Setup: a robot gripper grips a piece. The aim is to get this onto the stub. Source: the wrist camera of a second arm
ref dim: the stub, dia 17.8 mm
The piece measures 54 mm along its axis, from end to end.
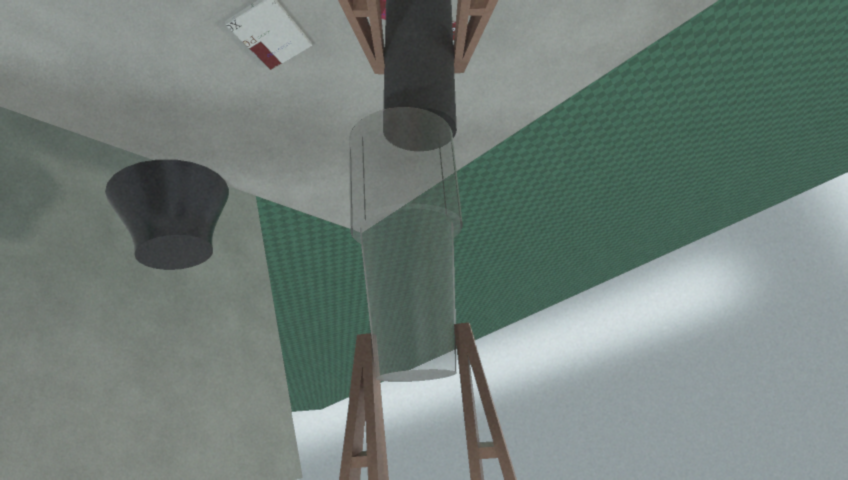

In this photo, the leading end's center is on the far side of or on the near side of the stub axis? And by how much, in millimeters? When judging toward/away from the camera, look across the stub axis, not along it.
Near side, 1.4 mm
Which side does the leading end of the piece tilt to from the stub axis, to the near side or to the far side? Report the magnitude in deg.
Far side, 1°
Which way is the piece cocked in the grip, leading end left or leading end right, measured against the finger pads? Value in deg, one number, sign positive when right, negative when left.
0
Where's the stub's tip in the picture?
(419, 130)
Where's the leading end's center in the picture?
(400, 140)
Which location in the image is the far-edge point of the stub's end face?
(419, 151)
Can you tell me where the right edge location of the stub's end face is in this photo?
(456, 131)
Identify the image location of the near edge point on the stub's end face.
(420, 107)
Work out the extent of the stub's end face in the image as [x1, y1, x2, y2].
[382, 107, 456, 151]
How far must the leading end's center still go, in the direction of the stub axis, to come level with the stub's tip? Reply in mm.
3.6 mm
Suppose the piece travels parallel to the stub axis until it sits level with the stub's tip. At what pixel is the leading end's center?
(400, 127)
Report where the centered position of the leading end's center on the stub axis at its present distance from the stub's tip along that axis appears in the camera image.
(419, 143)
